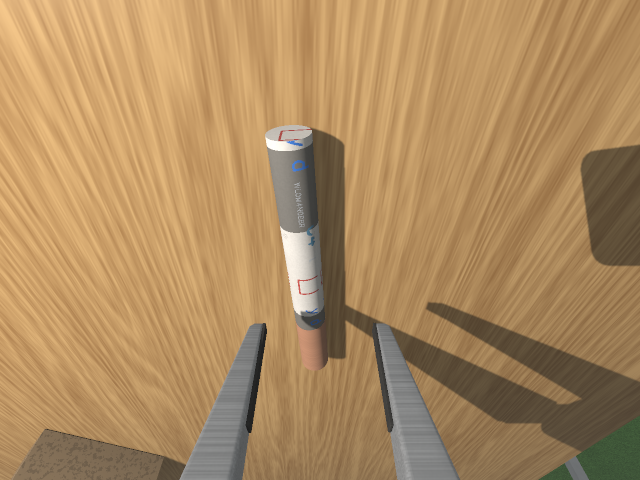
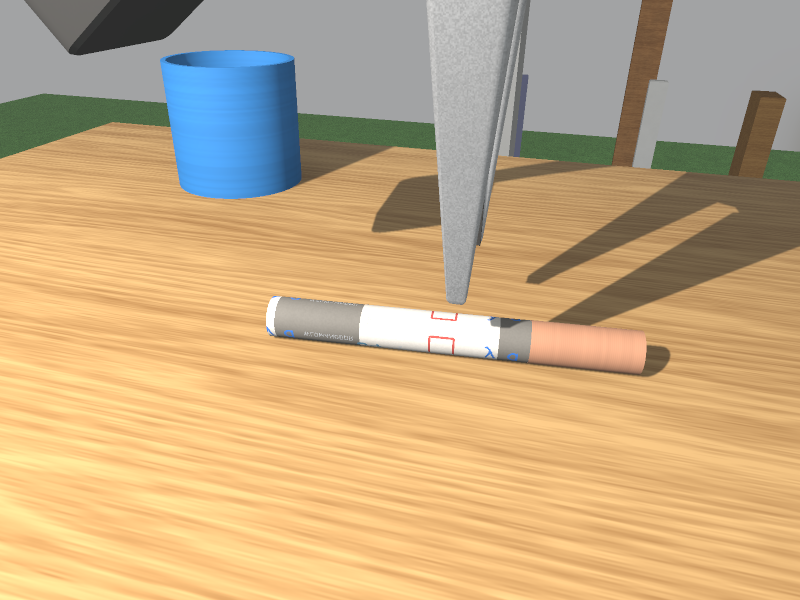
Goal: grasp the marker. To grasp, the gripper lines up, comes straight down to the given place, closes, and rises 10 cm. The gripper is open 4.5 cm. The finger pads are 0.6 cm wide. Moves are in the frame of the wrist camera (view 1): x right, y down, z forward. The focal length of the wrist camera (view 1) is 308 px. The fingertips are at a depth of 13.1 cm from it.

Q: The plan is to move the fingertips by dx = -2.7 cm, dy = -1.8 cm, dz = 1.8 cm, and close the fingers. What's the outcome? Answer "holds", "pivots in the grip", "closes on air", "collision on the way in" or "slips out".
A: collision on the way in
